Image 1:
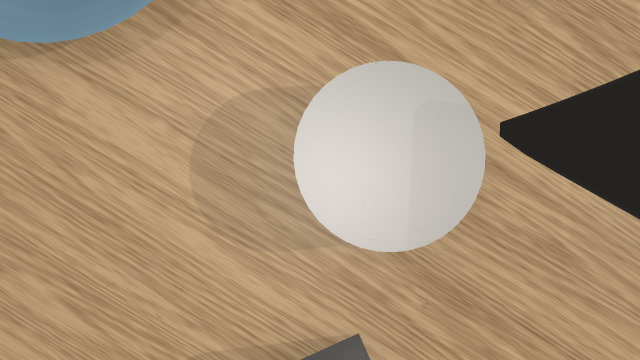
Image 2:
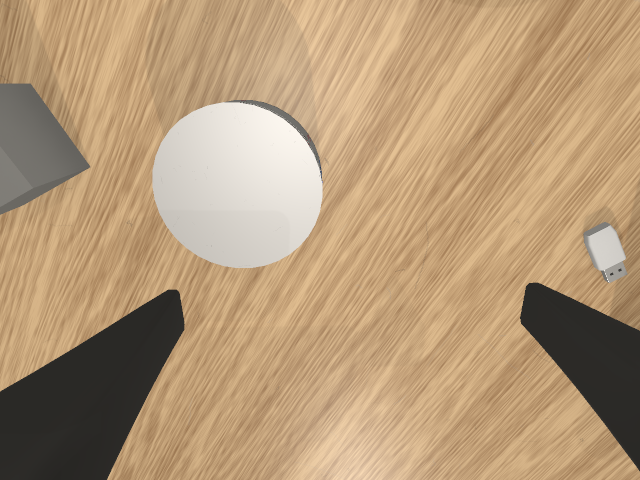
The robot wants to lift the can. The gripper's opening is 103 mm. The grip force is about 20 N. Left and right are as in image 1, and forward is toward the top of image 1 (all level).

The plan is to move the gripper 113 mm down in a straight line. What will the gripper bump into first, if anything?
The can
